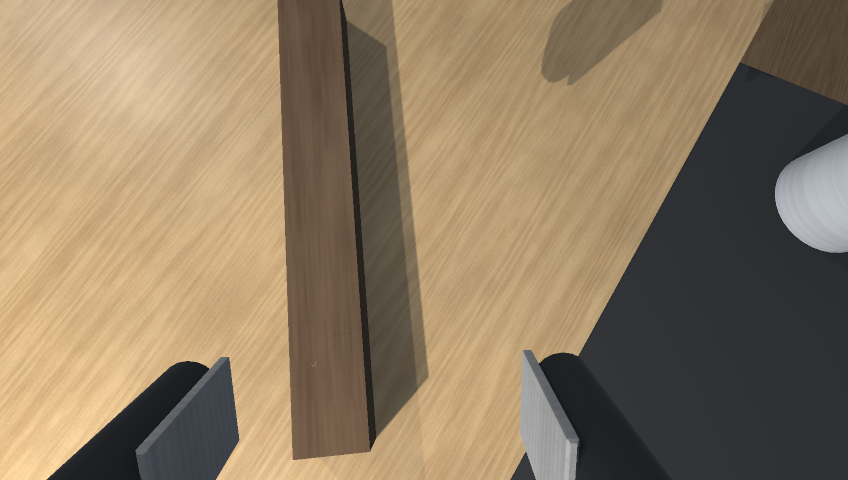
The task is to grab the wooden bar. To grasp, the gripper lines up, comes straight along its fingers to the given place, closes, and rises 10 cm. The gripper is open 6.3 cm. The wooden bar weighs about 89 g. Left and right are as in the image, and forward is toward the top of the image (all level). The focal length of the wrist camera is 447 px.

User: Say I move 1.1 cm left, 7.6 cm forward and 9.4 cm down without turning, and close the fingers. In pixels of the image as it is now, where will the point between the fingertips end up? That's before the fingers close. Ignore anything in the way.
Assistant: (376, 198)

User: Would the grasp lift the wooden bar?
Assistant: No.

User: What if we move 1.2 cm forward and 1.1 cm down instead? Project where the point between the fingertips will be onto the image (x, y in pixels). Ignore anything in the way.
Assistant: (383, 337)

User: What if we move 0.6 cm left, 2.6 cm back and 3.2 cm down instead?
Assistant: (365, 479)

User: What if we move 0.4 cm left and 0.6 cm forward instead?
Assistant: (361, 368)
